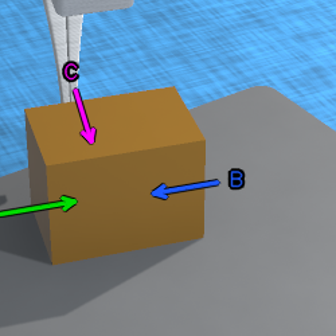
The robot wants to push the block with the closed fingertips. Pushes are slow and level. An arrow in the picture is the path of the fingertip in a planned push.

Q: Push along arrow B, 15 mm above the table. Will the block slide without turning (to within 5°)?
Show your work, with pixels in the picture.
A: The push goes from (217, 182) to (154, 193).
In the picture, it goes mostly left.
The center of mass is at (114, 173). Projected to the push's height, it's at (115, 200).
The push's line passes through the center of mass.
Pushing left, through the center of mass, slides it with almost no turn.
Answer: Yes.
